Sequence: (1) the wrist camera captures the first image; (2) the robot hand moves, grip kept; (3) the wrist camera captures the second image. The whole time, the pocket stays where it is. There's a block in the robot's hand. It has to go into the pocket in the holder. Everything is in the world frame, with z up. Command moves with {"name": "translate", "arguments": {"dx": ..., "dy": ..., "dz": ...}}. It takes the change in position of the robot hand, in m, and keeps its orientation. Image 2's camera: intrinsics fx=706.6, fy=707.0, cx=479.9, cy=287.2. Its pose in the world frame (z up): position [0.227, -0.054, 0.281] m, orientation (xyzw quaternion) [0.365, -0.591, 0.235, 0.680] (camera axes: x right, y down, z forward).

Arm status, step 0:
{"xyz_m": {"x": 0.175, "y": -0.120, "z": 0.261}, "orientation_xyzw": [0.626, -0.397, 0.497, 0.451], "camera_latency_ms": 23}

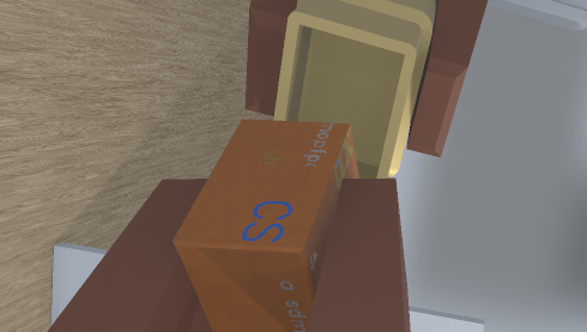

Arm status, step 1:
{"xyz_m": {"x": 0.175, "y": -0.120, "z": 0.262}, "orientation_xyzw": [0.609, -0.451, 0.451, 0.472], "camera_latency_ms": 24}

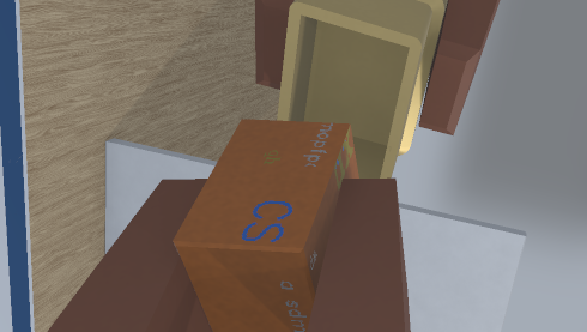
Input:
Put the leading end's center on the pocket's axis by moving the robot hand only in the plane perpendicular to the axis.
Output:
{"name": "translate", "arguments": {"dx": 0.005, "dy": 0.000, "dz": 0.001}}
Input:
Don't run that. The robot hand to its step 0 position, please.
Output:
{"name": "translate", "arguments": {"dx": 0.000, "dy": 0.000, "dz": -0.001}}
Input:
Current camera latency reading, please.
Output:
24 ms
